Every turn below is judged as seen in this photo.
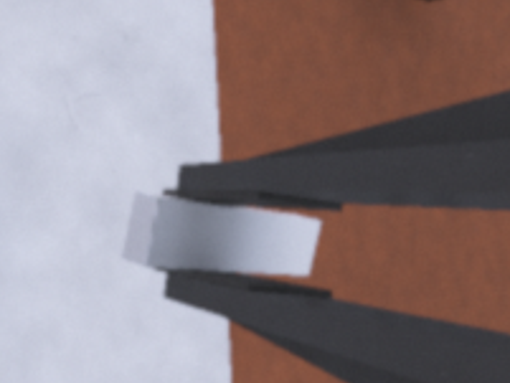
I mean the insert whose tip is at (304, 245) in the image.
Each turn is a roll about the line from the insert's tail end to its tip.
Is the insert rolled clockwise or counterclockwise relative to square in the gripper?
Clockwise
